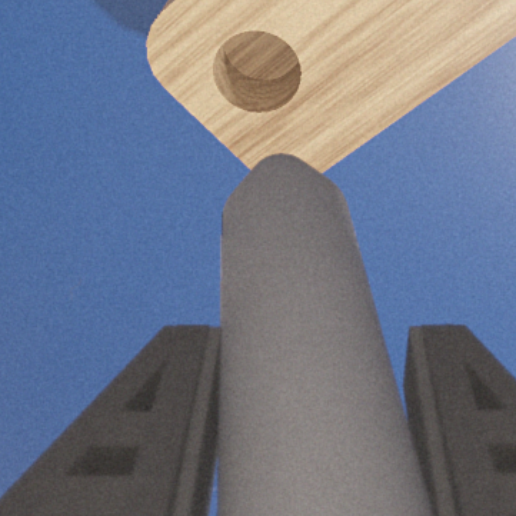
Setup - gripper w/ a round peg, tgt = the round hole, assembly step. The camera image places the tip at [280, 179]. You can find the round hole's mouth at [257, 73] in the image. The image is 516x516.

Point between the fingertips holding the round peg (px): [315, 355]
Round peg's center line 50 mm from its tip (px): [320, 487]
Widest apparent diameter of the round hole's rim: 89 px
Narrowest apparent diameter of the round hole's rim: 81 px
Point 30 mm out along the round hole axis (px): [242, 144]
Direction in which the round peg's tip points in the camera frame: [-0.13, -0.52, 0.85]
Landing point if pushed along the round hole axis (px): [290, 71]
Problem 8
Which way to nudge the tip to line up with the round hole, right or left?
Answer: Left
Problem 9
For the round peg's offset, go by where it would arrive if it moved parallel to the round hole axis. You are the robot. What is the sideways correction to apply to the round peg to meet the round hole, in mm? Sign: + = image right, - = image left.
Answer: -7 mm
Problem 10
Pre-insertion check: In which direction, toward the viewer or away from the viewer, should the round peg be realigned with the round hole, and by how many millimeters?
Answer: Away from the viewer, 2 mm
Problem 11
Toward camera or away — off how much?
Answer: 2 mm toward the camera.
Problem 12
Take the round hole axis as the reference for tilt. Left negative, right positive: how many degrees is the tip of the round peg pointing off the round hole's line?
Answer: -7°
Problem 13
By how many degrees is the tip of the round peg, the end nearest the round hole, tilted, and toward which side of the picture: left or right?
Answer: 7° to the left
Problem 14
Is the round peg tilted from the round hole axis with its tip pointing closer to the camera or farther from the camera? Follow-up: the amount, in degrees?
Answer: Farther, 1°
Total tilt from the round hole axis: 7°
